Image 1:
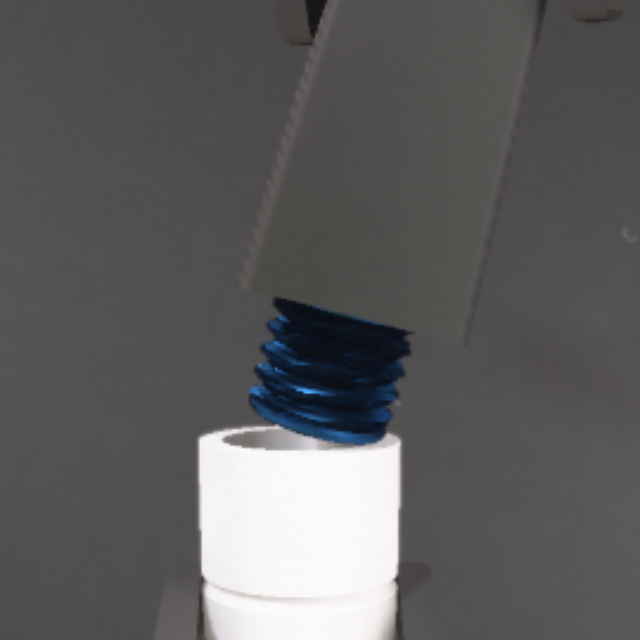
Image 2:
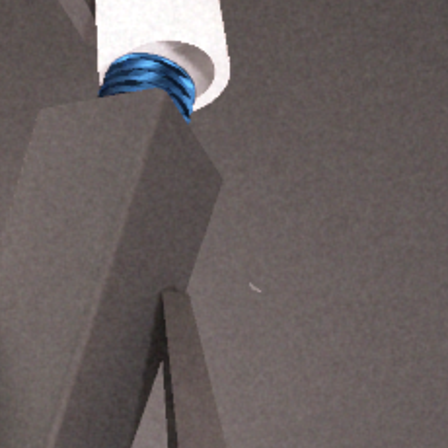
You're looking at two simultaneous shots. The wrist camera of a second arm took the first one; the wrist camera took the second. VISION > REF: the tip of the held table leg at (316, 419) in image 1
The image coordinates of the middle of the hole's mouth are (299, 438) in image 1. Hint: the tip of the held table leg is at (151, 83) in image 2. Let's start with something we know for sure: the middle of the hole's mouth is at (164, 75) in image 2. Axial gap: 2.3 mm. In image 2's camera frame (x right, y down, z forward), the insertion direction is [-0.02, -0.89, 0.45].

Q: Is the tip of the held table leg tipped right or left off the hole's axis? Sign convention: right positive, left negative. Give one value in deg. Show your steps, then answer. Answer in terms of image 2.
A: Tip at (151, 83)
50 mm back along its center line: (67, 348)
If it were straight, that would be at (172, 359)
The difference has a component of 103.8 px left
At about 7.25 px/mm, that's 103.8 / 7.25 = 14.3 mm
Its back end leans asin(14.3 / 50) = 17° that way, so its tip points right
So: +17

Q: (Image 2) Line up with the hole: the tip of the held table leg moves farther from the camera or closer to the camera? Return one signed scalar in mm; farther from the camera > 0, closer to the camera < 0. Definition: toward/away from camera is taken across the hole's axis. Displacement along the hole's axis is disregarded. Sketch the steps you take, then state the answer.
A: Image 2: tip at (151, 83), hole at (164, 75)
Image 1: tip at (316, 419), hole at (299, 438)
Let g be the gap along the axis, d the offset away from image 2's camera, and s the offset to the right in image 2
s ≈ -2.4 mm
In image 2 it looks 1.1 mm out along the axis: 0.74 g + 0.67 d + 0.01 s = 1.1
In image 1 it looks 2.0 mm out along the axis: 0.99 g + 0.13 d + 0.06 s = 2.0
Solving: g = 2.3 mm, d = -0.8 mm
So: +0.8
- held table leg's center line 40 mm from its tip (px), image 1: (416, 59)
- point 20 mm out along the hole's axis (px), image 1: (299, 257)
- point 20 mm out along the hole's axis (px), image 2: (174, 170)
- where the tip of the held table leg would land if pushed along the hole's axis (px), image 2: (150, 73)
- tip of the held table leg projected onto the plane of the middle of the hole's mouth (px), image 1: (316, 440)

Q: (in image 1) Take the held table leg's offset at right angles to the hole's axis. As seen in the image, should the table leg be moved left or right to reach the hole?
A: Left

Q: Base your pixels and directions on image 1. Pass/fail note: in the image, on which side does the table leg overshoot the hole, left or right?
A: Right
